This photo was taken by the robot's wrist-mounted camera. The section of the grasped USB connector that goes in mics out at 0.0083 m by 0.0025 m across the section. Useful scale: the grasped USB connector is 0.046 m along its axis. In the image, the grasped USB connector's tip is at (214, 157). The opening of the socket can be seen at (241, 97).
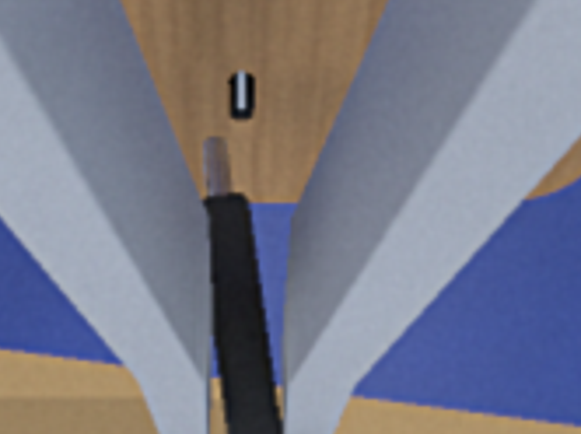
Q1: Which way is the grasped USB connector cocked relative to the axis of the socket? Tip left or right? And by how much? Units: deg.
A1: left, 7.1°
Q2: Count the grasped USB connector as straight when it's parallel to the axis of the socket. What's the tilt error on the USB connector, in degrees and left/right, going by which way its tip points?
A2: 7.1° left
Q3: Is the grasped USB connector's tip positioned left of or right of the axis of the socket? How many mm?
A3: left, 2.9 mm
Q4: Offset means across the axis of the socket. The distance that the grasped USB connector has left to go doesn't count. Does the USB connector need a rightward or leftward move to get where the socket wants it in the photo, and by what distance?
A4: Rightward, 2.9 mm
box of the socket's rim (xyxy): [228, 72, 255, 120]
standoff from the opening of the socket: 6.4 mm
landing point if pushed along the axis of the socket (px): (214, 99)
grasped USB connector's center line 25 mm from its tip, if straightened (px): (217, 388)
